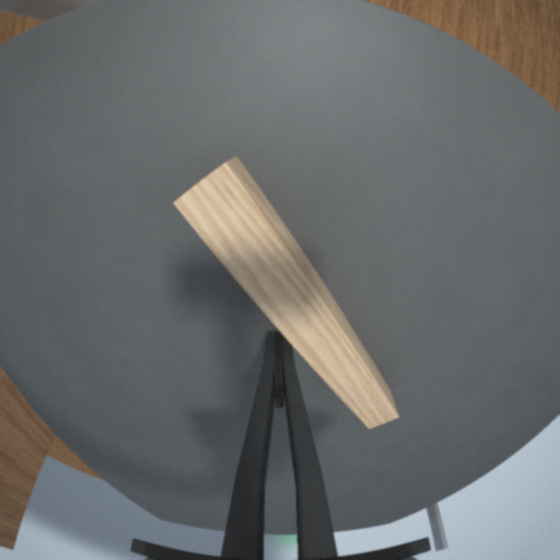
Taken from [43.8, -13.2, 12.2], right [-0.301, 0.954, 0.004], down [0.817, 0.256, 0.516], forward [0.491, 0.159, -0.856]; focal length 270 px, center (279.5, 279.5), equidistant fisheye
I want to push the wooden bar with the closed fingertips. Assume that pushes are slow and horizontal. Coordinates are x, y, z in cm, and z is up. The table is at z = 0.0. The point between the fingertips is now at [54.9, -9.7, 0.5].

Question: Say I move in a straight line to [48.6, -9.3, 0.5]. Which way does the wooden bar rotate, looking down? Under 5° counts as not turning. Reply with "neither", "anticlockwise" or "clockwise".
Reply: clockwise

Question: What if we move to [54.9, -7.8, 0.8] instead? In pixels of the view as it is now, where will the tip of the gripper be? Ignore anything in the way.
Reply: [308, 355]

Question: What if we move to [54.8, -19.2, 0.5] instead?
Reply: [128, 304]

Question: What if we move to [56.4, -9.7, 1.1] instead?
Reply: [272, 367]
